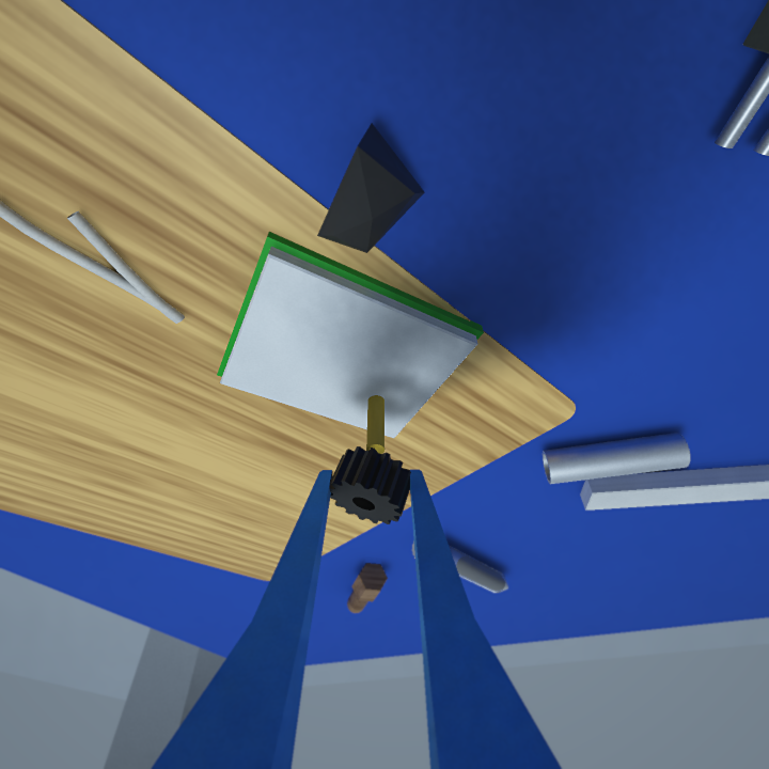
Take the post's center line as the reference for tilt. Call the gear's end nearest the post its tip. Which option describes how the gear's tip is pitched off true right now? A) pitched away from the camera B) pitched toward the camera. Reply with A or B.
B
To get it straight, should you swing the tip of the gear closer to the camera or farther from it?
farther
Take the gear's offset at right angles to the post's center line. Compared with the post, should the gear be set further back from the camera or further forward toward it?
Further back
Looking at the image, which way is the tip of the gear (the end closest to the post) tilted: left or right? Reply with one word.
right
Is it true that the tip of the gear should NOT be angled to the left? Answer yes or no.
no
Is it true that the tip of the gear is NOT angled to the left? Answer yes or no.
yes
